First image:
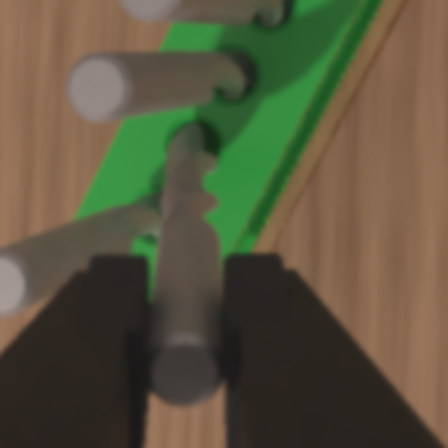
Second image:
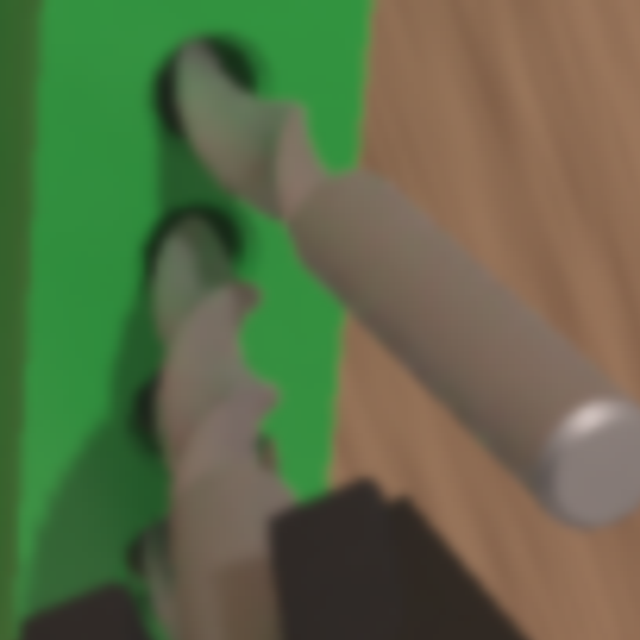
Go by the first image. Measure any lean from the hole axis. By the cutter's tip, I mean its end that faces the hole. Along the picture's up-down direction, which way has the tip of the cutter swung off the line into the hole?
Upward
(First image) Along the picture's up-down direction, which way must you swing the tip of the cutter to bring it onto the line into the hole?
Downward
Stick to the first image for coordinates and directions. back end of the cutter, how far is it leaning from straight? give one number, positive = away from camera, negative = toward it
-11.0°
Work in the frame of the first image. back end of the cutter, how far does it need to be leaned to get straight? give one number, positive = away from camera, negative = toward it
+11.0°
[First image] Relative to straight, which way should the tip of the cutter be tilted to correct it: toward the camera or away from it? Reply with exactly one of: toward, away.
toward
